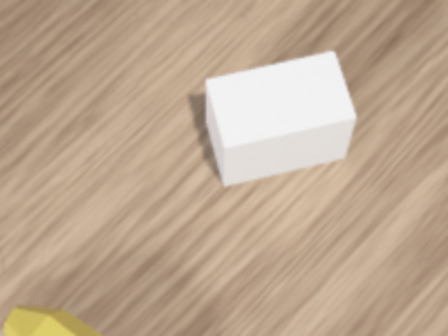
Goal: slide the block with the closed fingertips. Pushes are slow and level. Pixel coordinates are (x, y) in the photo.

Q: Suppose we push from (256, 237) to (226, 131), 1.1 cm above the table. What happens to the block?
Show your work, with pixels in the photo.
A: In the photo, it goes mostly up.
The center of mass is at (277, 120). Projected to the push's height, it's at (276, 127).
The push's line passes left of the center of mass.
Pushing up, left of the center of mass, turns it clockwise.
Answer: It slides, and turns clockwise by about 45° (seen from above).
